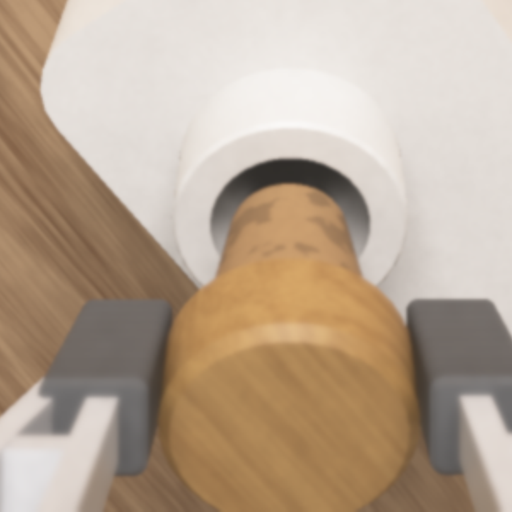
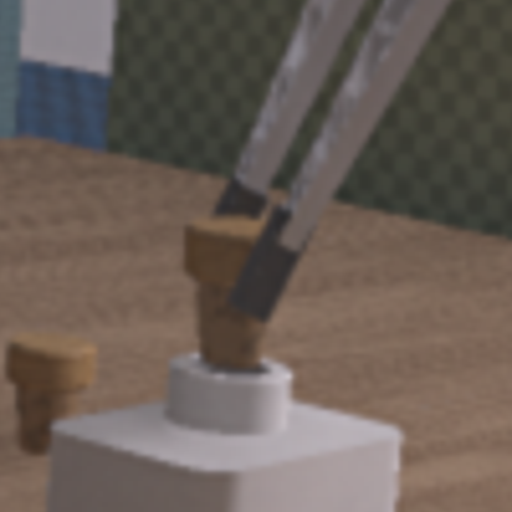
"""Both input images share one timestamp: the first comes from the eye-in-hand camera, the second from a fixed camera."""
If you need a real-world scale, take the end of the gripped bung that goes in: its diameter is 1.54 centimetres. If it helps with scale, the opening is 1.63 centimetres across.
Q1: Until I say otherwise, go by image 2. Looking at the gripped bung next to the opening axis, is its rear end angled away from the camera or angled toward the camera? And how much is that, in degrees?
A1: 0°
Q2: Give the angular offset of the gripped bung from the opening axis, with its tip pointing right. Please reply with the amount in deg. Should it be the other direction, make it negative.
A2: 0
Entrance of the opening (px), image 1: (290, 225)
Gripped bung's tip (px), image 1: (288, 233)
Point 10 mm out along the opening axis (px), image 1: (290, 290)
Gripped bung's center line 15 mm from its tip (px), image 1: (289, 337)
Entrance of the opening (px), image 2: (230, 366)
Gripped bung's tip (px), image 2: (229, 360)
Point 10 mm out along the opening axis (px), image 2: (234, 316)
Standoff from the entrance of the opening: 1.2 mm
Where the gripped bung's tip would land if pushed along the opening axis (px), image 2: (229, 366)
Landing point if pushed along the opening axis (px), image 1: (288, 226)
